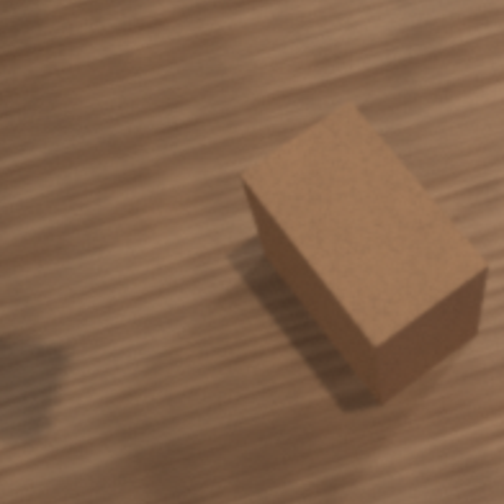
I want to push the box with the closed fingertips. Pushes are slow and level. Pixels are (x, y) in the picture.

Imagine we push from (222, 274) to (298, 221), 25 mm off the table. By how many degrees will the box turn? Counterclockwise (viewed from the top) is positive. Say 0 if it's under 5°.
-17
